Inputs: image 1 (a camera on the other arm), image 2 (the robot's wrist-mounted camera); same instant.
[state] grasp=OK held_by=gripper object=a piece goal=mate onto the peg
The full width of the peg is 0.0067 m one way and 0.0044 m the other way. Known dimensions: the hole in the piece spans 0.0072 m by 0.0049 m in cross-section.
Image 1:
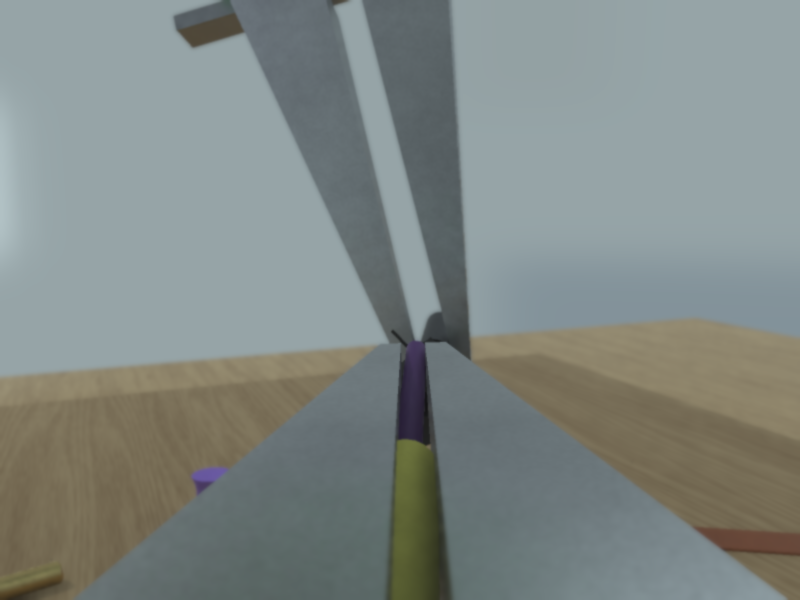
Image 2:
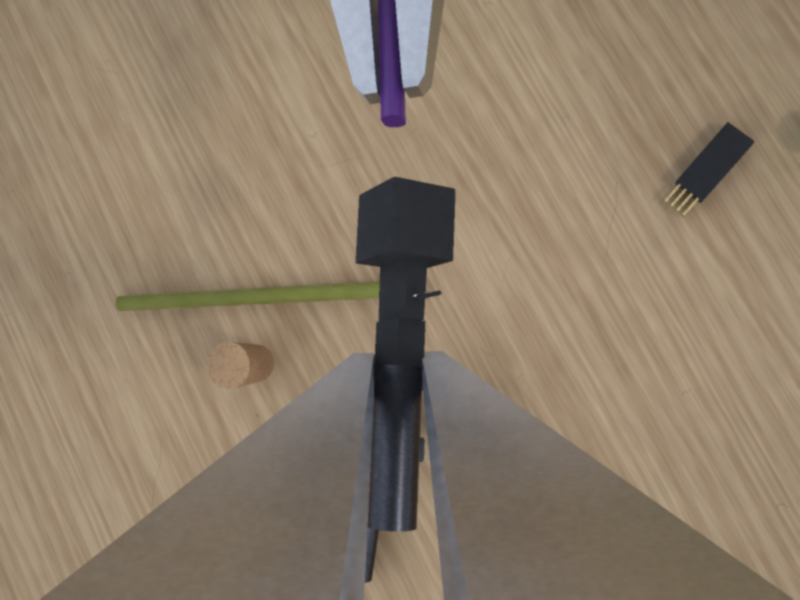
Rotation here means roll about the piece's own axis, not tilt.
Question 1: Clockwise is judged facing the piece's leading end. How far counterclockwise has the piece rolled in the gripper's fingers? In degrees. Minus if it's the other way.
+28

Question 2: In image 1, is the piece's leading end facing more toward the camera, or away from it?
Toward

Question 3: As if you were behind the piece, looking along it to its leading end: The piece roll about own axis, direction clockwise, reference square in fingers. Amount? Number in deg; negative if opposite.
+28

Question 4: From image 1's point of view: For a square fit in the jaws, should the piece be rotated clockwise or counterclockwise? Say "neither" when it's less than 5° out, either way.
Clockwise

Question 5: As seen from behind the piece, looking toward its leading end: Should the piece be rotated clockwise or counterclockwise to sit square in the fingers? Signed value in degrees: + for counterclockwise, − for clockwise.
+28
